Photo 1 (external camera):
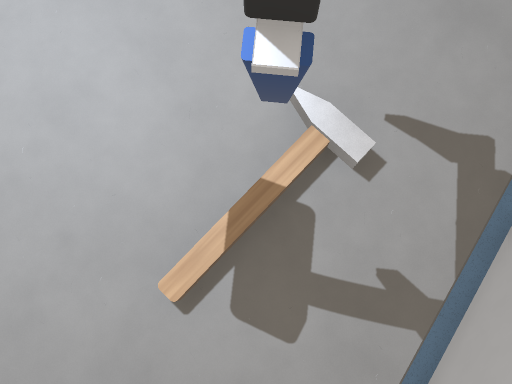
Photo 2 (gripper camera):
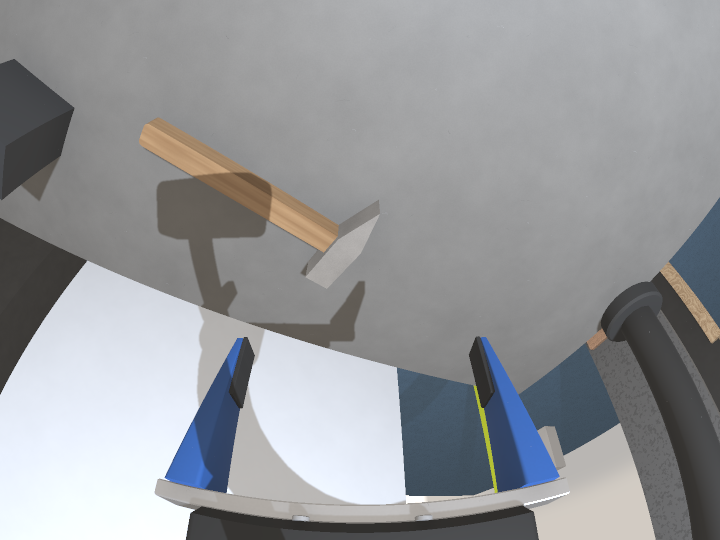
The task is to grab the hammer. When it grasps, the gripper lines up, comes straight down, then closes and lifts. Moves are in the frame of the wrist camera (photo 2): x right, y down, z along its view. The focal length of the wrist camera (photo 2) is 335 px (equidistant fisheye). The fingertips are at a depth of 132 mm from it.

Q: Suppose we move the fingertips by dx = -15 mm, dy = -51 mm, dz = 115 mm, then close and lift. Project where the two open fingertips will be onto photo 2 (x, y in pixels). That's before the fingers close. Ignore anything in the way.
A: (279, 244) and (402, 243)

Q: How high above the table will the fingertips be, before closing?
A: 16 mm

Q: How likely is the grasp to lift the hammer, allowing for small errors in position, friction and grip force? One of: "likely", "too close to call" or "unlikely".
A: likely

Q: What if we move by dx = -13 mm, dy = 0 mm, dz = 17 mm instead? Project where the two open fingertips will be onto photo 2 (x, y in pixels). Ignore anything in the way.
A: (237, 336) and (433, 338)

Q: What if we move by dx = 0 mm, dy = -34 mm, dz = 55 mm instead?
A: (280, 265) and (442, 265)

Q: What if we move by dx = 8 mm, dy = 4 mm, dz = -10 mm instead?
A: (264, 362) and (499, 359)

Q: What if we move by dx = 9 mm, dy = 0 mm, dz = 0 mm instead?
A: (271, 347) and (491, 344)

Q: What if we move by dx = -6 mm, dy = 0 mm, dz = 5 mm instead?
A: (242, 342) and (454, 343)

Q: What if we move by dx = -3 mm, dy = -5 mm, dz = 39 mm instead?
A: (269, 320) and (443, 319)

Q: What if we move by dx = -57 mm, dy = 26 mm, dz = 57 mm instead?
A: (197, 361) and (341, 369)

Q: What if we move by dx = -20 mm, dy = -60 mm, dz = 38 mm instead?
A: (238, 218) and (411, 215)
